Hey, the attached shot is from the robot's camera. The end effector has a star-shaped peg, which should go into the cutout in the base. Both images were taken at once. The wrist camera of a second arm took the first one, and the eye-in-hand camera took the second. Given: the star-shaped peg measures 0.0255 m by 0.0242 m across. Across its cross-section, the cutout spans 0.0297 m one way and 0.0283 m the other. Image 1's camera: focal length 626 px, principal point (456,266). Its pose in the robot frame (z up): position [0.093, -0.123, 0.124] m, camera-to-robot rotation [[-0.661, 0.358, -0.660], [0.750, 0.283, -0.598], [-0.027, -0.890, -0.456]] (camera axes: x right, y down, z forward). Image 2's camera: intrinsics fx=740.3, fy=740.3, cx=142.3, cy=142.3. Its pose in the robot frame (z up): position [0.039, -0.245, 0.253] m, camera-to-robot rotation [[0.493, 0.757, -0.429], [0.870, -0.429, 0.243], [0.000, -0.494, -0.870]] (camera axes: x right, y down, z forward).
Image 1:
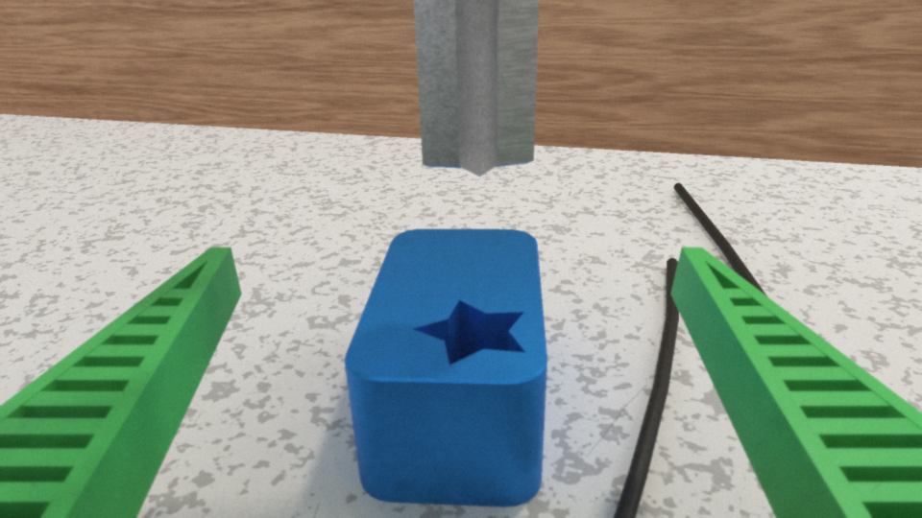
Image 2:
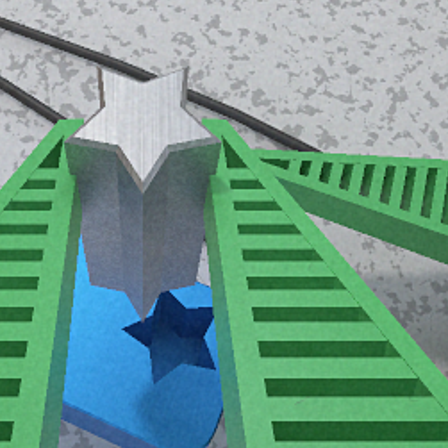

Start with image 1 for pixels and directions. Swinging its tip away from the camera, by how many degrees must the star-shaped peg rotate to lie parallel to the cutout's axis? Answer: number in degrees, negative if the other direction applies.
0
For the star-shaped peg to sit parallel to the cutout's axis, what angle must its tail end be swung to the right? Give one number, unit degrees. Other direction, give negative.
0
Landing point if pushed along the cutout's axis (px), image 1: (479,308)
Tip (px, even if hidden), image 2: (142,270)
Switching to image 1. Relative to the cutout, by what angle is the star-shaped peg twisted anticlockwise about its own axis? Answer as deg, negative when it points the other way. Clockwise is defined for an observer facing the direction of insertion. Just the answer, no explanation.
24
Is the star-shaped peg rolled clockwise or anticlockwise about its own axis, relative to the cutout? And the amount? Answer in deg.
24° anticlockwise
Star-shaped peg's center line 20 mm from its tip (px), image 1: (476,72)
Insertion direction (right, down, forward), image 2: [0.00, 0.49, 0.87]
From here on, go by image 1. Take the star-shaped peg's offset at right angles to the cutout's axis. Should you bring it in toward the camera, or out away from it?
In toward the camera
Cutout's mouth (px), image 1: (474,330)
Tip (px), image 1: (477,160)
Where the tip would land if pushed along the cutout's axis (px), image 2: (142,317)
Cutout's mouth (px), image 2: (174,334)
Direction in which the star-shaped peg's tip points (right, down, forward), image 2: [0.00, 0.49, 0.87]
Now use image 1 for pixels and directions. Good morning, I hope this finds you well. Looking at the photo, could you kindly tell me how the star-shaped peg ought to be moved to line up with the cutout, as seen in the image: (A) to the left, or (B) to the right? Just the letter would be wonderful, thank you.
A
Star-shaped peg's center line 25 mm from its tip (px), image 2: (142,230)
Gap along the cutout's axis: 40.4 mm
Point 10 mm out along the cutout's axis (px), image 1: (473,295)
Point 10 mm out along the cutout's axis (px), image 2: (175,324)
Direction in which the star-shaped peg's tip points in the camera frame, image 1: [0.03, 0.89, 0.46]
